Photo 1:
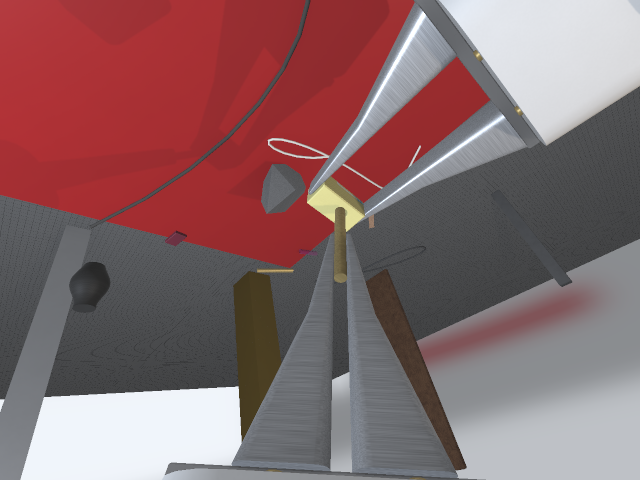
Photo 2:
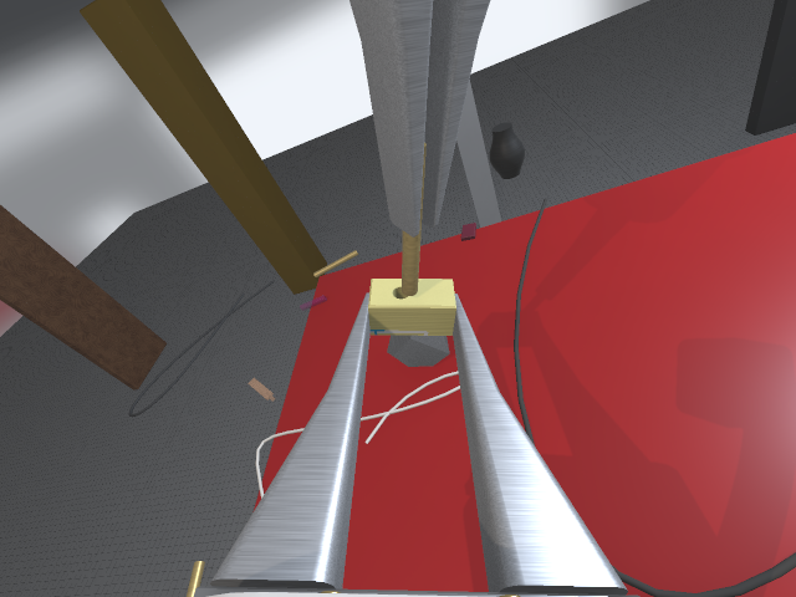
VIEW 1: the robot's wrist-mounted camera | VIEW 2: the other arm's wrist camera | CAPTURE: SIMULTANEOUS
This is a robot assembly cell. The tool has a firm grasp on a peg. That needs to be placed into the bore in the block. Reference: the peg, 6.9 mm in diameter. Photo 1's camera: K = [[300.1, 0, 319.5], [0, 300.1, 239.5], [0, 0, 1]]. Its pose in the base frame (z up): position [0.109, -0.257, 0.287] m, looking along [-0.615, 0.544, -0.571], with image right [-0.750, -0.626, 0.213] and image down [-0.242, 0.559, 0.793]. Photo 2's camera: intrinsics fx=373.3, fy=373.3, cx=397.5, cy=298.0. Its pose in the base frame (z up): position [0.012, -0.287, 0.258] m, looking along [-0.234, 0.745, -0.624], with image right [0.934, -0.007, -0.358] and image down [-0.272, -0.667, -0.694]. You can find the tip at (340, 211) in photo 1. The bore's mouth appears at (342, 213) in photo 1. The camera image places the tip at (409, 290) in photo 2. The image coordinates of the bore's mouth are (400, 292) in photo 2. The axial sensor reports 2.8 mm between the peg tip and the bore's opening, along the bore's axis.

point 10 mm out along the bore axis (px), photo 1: (342, 221)
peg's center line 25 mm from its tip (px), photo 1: (340, 233)
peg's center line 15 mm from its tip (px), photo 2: (410, 262)
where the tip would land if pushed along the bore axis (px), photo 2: (409, 295)
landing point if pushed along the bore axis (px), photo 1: (339, 208)

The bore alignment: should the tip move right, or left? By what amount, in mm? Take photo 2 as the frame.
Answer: 3.7 mm left

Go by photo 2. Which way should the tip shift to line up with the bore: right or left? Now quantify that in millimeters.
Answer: 3.7 mm left

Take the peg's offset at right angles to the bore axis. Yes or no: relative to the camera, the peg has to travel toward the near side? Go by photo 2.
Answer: No

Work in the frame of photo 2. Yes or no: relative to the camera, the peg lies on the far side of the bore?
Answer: No

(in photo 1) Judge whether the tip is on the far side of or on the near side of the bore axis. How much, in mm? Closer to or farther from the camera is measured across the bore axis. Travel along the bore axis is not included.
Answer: 3.9 mm to the near side

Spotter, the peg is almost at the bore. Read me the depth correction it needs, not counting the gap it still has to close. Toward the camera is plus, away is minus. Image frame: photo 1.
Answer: -3.9 mm
